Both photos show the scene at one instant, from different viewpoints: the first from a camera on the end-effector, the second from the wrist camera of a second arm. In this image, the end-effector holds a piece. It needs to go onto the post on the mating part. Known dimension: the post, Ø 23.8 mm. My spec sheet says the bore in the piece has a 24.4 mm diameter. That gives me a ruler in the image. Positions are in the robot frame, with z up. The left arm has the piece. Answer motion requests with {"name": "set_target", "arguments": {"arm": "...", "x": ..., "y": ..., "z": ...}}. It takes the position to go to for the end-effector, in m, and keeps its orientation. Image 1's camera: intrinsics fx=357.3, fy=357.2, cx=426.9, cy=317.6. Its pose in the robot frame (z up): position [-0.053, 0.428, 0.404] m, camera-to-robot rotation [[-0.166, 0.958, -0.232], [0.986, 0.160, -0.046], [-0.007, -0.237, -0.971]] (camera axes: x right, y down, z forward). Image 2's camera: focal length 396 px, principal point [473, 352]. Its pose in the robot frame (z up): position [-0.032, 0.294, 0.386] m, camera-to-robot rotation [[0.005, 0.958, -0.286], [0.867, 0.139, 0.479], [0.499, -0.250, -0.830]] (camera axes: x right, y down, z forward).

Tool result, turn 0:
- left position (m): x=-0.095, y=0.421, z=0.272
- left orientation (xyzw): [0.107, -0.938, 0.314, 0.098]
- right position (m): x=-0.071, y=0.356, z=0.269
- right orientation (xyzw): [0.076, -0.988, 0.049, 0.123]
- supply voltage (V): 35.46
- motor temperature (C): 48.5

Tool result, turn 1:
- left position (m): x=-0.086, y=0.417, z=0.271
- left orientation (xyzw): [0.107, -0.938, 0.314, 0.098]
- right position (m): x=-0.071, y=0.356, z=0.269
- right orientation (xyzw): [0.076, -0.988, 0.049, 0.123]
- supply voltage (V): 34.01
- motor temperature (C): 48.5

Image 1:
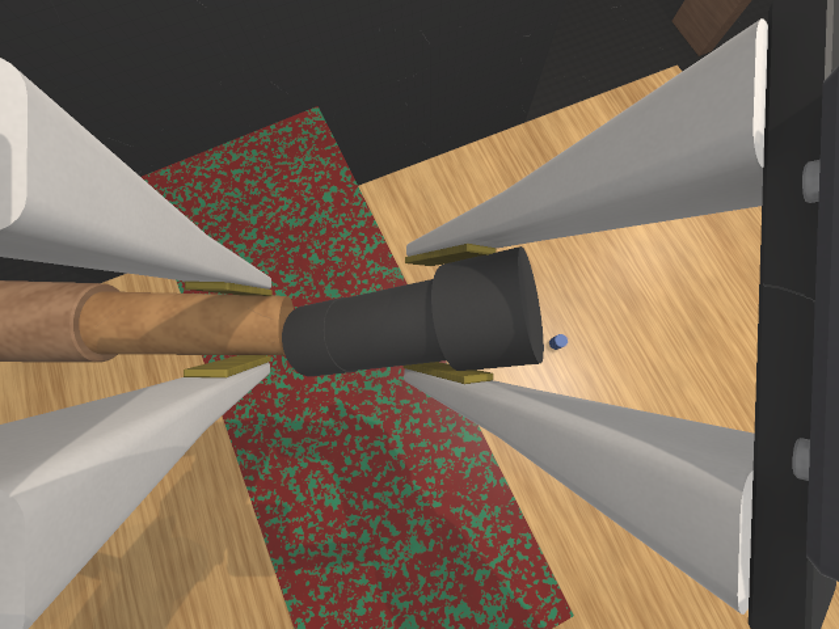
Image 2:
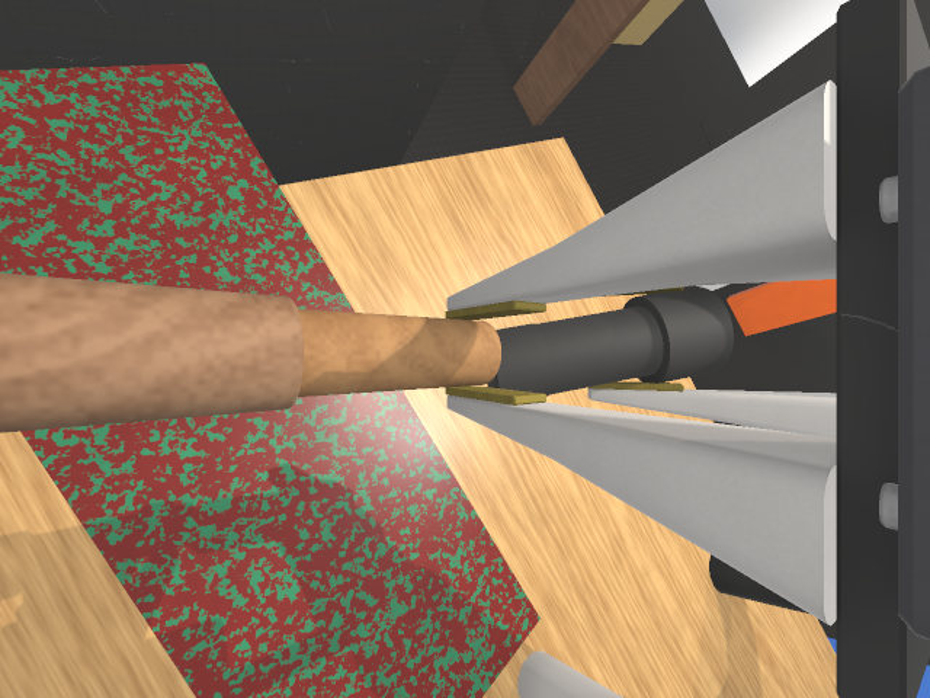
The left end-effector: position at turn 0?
x=-0.095, y=0.421, z=0.272
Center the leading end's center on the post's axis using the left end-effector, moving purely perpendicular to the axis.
{"name": "set_target", "arguments": {"arm": "left", "x": -0.091, "y": 0.417, "z": 0.276}}
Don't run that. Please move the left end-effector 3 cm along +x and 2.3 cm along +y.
{"name": "set_target", "arguments": {"arm": "left", "x": -0.056, "y": 0.440, "z": 0.271}}
